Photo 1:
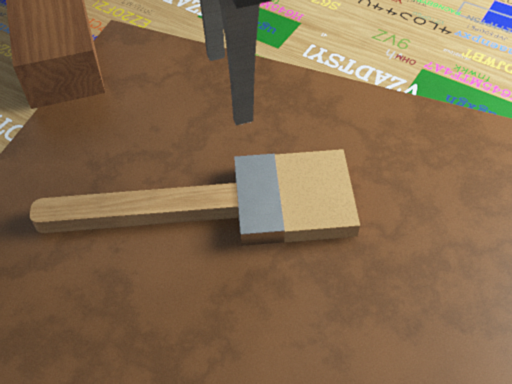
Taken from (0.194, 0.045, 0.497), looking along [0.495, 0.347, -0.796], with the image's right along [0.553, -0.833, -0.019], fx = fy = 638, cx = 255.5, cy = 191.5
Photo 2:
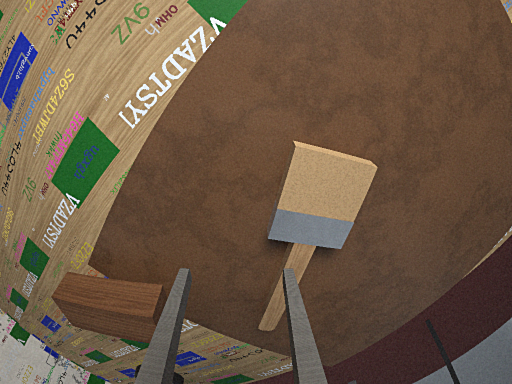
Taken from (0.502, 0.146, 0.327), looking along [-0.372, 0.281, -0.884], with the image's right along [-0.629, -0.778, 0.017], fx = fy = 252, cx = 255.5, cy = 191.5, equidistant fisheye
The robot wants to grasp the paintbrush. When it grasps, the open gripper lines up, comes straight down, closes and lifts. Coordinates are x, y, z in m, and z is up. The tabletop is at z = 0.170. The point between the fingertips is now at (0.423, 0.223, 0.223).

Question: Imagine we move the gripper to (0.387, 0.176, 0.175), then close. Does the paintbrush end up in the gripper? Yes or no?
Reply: No

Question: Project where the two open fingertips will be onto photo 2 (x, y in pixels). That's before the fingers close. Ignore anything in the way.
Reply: (281, 225) and (350, 222)

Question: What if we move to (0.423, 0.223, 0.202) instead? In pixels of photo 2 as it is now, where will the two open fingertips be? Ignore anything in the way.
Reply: (196, 250) and (279, 250)

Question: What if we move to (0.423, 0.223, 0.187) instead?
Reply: (200, 236) and (277, 236)
